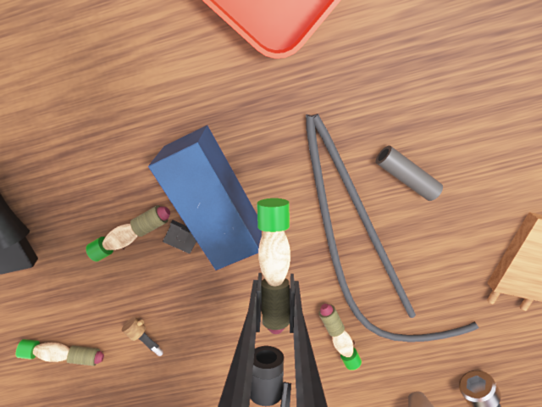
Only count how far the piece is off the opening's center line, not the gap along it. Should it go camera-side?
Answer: Yes.
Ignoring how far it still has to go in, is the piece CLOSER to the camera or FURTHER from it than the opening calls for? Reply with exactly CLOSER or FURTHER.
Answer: FURTHER
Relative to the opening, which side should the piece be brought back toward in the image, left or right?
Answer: Left
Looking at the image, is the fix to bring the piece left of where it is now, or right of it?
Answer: The fix is to bring it left.
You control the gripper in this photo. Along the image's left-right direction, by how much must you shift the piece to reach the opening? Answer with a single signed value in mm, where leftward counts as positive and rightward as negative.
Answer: +4.9 mm
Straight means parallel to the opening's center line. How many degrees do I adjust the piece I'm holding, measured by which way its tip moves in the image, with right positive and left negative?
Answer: -2°
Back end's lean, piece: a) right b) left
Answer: b
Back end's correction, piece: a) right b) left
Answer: a
